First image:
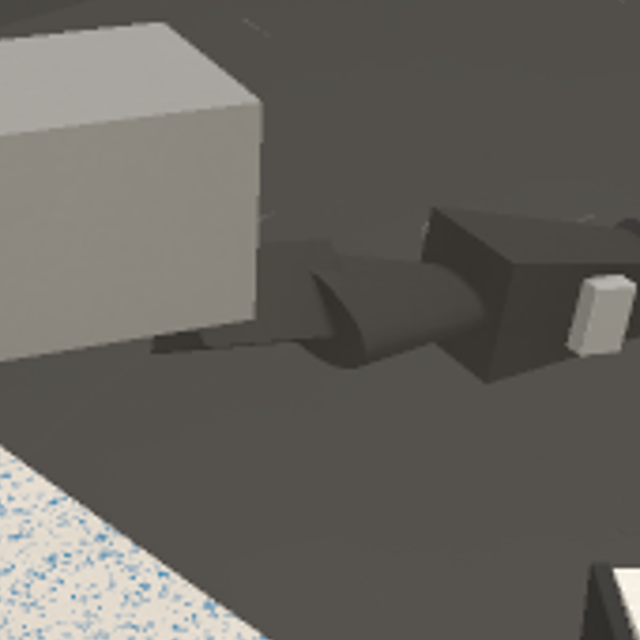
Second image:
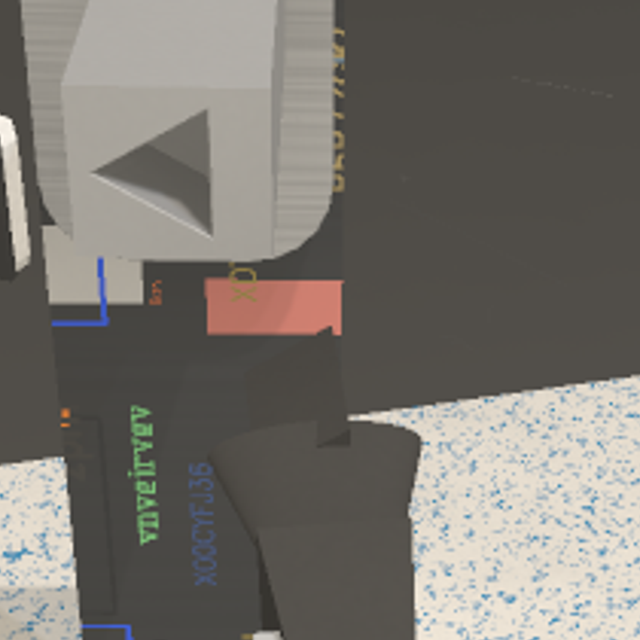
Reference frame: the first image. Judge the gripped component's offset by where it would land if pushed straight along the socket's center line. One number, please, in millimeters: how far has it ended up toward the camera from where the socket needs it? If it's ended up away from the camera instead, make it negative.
-16.8 mm

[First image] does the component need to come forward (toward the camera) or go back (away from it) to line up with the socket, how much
forward, 16.8 mm

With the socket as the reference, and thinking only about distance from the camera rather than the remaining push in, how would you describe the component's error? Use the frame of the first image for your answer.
Further from the camera than the target

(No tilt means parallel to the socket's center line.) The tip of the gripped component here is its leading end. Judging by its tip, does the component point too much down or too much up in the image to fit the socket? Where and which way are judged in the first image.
up

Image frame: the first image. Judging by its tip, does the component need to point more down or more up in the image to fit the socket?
down

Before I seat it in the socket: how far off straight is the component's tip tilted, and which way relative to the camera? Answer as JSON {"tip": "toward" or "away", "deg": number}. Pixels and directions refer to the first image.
{"tip": "toward", "deg": 9}

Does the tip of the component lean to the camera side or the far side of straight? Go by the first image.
It leans to the camera side, by 9°.

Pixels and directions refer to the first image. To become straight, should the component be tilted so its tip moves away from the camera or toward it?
It should be tilted so its tip moves away from the camera.

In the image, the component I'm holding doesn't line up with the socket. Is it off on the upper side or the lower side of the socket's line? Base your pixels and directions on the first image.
lower

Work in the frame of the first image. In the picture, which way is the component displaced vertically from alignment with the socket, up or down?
Down

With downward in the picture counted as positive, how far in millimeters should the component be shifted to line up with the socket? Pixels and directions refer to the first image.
-10.0 mm
